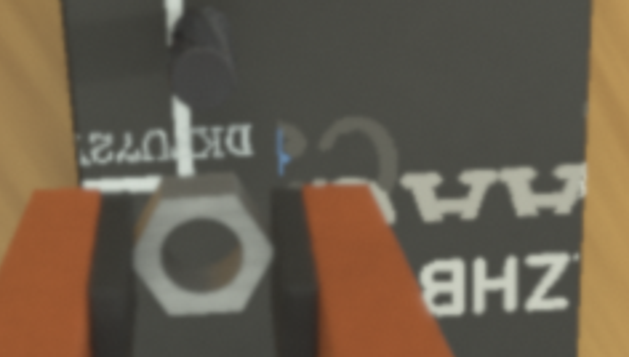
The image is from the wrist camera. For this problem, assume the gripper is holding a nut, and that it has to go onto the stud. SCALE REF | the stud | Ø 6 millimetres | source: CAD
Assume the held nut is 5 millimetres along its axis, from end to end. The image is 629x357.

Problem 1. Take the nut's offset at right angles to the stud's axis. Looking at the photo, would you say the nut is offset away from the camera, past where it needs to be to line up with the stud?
Yes
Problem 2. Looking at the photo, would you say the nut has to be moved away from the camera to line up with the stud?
No
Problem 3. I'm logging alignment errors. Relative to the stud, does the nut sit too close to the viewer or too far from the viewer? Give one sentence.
It sits too far from the viewer.
